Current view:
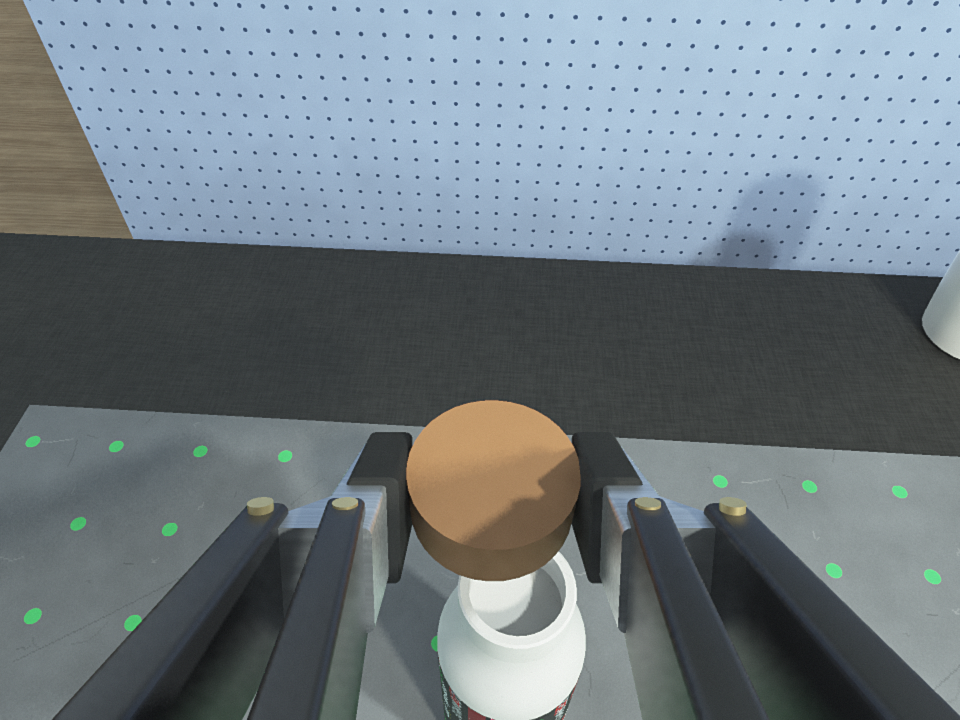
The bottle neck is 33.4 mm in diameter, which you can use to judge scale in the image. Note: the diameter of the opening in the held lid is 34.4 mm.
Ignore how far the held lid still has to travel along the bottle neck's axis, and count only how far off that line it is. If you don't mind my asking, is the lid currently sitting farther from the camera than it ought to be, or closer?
farther
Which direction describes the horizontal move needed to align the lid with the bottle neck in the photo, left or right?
Right
